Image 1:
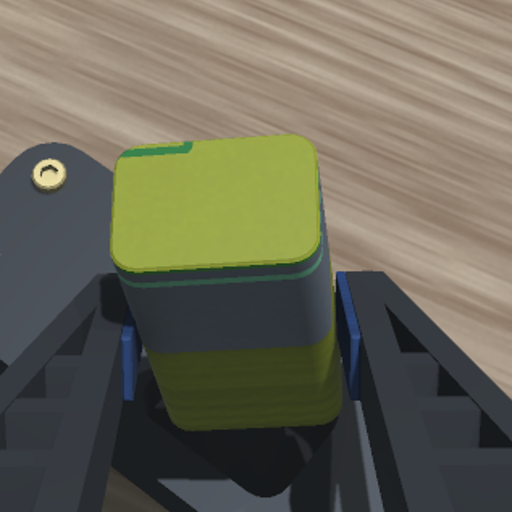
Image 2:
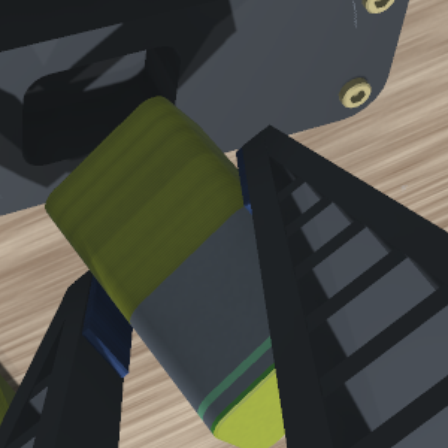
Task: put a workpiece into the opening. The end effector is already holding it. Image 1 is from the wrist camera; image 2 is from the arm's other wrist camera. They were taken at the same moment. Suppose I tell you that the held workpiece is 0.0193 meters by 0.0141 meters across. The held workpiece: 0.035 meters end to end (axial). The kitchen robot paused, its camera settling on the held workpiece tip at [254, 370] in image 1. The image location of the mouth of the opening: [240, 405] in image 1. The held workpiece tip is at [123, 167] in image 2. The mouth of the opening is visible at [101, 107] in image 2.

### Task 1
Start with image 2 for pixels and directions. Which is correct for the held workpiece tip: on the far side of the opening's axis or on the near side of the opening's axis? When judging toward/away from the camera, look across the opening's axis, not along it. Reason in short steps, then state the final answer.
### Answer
Image 2: tip at [123, 167], opening at [101, 107]
Image 1: tip at [254, 370], opening at [240, 405]
Let g be the gap along the axis, d the offset away from image 2's camera, and s the offset to the right in image 2
s ≈ -1.4 mm
In image 2 it looks 7.5 mm out along the axis: 0.76 g + 0.65 d = 7.5
In image 1 it looks 3.8 mm out along the axis: 0.35 g + 0.91 d + 0.23 s = 3.8
Solving: g = 8.9 mm, d = 1.1 mm
Answer: Far side
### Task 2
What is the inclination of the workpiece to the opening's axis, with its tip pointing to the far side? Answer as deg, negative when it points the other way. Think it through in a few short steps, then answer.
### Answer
Tip at [123, 167]
20 mm back along its center line: [219, 284]
If it were straight, that would be at [197, 292]
The difference has a component of 5.7 px to the far side
At about 4.8 px/mm, that's 5.7 / 4.8 = 1.2 mm
Its rear end leans asin(1.2 / 20) = 3° that way, so its tip points to the near side
Answer: -3
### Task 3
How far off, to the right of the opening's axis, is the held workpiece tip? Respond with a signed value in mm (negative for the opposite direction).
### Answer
-1.4
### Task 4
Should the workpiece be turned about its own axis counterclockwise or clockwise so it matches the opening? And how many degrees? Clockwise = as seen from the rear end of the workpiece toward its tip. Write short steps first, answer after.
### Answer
Across its tip, its midline runs from [66, 223] to [181, 110]
Matched to the opening, that would run from [52, 196] to [190, 139]
So it's rolled about 38° counterclockwise
Answer: Clockwise, 38°
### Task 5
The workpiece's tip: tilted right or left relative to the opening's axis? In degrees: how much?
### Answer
Left, 7°
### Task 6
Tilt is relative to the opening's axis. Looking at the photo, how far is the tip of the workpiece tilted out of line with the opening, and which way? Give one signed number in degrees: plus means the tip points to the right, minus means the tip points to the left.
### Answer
-7°
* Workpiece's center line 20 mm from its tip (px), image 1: [233, 281]
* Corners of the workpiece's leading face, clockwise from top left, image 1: [170, 319], [338, 310], [343, 424], [168, 433]
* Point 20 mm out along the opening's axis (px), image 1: [239, 338]
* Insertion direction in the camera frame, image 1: [0.04, 0.47, 0.88]
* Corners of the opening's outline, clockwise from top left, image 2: [23, 80], [183, 40], [171, 130], [21, 171]
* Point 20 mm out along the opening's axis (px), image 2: [171, 223]
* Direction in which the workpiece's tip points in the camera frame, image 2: [-0.53, -0.63, 0.57]
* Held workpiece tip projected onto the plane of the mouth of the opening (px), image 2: [94, 118]
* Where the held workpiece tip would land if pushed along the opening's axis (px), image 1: [254, 398]
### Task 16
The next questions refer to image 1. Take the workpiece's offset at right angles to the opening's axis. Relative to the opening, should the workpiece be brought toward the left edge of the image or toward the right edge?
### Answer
It should be brought toward the left edge.
